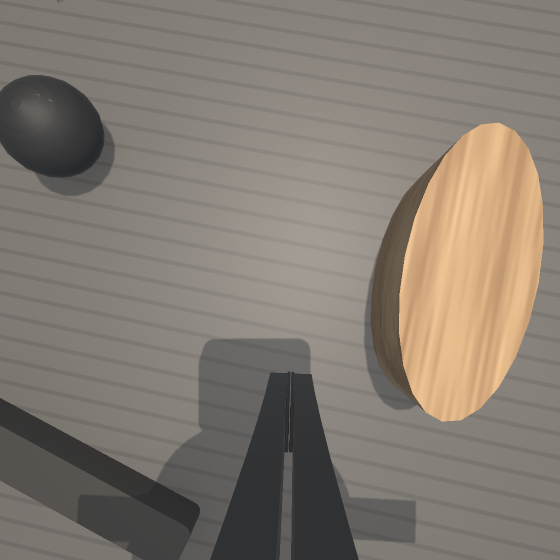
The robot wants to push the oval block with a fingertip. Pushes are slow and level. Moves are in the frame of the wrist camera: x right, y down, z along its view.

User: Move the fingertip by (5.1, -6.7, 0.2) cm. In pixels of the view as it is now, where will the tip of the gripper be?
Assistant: (438, 195)

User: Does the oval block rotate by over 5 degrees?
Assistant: Yes.

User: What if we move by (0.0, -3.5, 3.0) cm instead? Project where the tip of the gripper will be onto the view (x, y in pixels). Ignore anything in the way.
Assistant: (288, 286)

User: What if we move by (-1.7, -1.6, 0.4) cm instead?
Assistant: (241, 341)

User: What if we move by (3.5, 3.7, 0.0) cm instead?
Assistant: (393, 502)

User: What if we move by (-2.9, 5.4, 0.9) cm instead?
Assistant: (209, 534)

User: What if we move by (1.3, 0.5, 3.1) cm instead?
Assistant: (319, 381)

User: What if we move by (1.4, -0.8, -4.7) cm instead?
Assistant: (366, 426)
